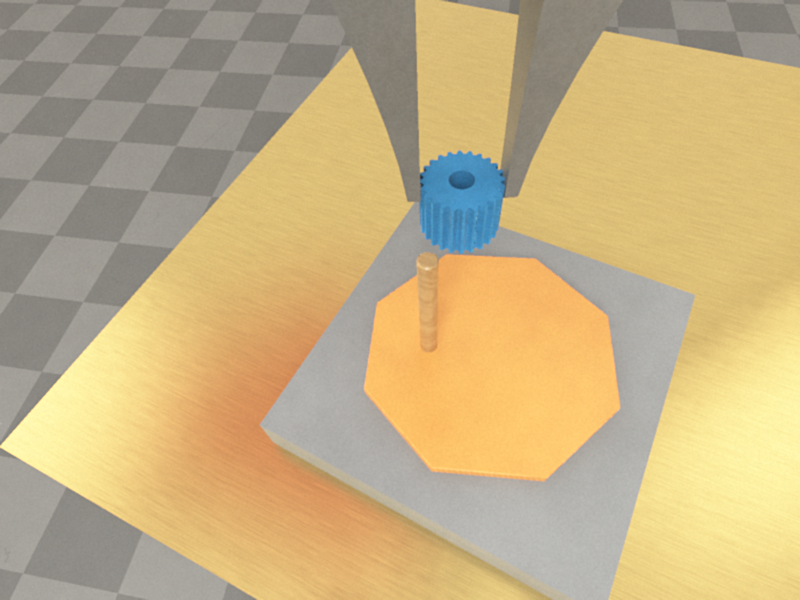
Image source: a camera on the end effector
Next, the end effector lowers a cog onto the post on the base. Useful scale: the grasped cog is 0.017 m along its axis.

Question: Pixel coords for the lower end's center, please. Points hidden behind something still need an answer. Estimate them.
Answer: (459, 222)
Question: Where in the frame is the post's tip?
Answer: (427, 260)
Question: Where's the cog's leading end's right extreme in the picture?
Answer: (494, 223)
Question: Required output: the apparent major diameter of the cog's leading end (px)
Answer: 70 px
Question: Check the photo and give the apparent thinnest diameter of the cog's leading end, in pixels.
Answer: 53 px
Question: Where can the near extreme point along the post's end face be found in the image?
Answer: (427, 267)
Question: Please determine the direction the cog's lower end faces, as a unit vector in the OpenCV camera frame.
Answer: [0.05, 0.55, 0.83]
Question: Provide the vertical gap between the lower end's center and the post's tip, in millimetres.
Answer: 9.5 mm
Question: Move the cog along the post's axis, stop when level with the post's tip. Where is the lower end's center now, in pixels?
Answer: (457, 243)
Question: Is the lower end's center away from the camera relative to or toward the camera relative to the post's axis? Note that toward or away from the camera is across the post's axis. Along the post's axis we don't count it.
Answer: Away
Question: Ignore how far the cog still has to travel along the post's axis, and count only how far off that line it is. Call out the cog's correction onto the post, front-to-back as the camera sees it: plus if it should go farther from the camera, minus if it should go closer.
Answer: -6.4 mm
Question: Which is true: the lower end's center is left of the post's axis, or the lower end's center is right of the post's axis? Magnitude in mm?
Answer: Right, 9.0 mm
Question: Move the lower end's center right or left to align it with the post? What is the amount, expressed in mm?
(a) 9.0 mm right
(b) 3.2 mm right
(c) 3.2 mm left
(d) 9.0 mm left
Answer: d
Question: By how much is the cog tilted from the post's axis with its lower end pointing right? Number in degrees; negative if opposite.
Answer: 0
